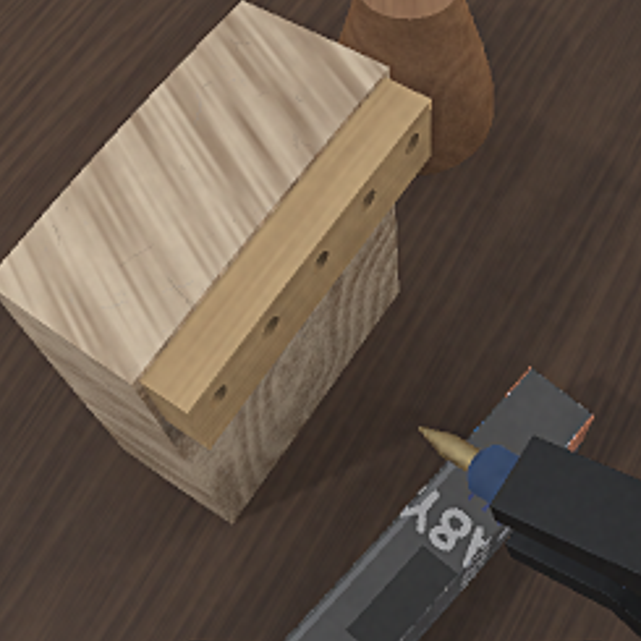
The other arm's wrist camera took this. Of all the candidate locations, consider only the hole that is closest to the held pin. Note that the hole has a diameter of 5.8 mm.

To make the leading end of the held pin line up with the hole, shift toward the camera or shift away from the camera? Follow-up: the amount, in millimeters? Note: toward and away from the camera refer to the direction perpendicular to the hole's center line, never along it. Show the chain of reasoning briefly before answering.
Tip at (420, 428), hole at (270, 327)
Gap along the axis ≈ 39.3 mm
Pushed straight in, it lands at (268, 337)
Its miss has a component of 3.0 px away from the camera
Scale that way ≈ 1.61 px/mm
Offset = 3.0 / 1.61 = 1.9 mm
Answer: toward, 1.9 mm
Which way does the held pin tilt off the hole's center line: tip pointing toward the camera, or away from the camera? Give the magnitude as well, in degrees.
away, 21°
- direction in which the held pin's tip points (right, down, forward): [-0.71, -0.39, 0.58]
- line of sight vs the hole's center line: 69°
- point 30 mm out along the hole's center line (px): (386, 396)
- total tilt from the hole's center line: 21°
